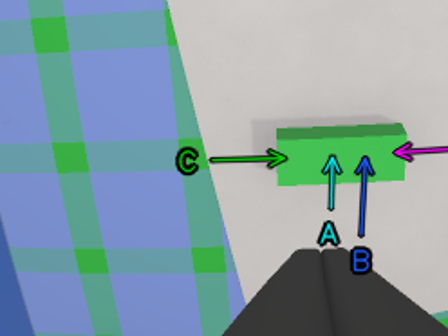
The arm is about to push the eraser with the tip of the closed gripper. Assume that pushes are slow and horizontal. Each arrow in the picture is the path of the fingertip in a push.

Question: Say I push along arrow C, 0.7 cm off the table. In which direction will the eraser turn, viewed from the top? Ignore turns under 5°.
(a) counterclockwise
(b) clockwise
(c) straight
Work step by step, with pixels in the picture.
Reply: The push goes from (211, 160) to (284, 158).
In the picture, it goes mostly right.
The center of mass is at (340, 154).
The push's line passes through the center of mass.
Pushing right, through the center of mass, slides it with almost no turn.
Answer: c
